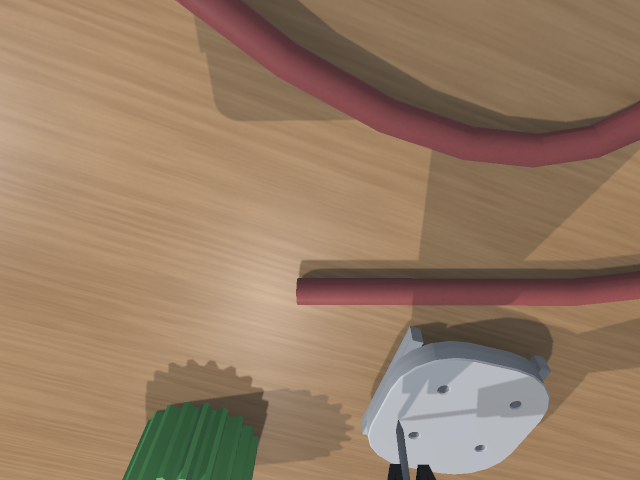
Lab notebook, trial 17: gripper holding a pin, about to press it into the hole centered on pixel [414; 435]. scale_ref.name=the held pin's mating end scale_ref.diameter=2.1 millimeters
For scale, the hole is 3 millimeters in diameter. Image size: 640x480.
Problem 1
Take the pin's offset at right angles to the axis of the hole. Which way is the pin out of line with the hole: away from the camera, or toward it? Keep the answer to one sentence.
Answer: It is out of line toward the camera.

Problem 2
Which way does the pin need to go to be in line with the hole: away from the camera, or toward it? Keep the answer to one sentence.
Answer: It needs to go away from the camera.

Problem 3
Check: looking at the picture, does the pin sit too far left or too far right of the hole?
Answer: Too far left
